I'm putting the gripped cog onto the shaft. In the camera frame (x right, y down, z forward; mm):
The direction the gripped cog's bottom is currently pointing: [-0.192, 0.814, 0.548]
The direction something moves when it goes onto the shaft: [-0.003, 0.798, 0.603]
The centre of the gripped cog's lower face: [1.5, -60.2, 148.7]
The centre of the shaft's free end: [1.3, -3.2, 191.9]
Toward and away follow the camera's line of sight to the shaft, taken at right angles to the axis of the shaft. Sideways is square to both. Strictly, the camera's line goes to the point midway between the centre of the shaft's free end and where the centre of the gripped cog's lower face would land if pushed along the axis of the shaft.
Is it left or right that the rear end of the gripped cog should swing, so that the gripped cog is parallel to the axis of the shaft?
left
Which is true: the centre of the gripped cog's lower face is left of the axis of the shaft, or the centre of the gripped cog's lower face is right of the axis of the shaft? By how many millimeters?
0.0 mm
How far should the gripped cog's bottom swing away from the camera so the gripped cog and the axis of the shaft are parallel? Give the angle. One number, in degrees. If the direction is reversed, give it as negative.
3
